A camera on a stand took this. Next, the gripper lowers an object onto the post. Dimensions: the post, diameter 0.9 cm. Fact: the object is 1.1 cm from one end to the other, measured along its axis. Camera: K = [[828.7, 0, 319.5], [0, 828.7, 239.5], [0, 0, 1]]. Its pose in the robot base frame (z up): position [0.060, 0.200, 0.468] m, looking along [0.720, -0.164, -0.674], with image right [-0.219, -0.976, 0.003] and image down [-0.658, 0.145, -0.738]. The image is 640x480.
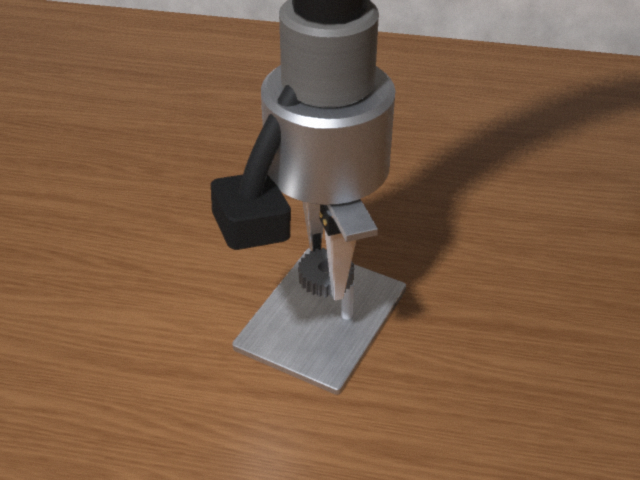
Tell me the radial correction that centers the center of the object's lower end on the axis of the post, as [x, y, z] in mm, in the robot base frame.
[-0.4, -16.7, 0.0]
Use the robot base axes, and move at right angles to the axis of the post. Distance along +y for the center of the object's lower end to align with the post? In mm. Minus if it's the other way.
-17
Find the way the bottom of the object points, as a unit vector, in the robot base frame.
[0.00, 0.00, -1.00]
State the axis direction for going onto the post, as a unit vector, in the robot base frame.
[0.00, 0.00, -1.00]
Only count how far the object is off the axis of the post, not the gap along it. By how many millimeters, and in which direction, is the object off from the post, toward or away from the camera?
4 mm toward the camera
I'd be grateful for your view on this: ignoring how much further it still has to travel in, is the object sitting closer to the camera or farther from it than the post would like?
closer
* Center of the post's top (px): (348, 283)
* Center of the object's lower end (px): (326, 277)
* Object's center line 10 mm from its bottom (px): (326, 268)
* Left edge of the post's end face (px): (342, 283)
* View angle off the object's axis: 45.0°
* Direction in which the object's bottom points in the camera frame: [0.00, 0.74, 0.67]
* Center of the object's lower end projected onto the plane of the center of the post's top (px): (326, 286)
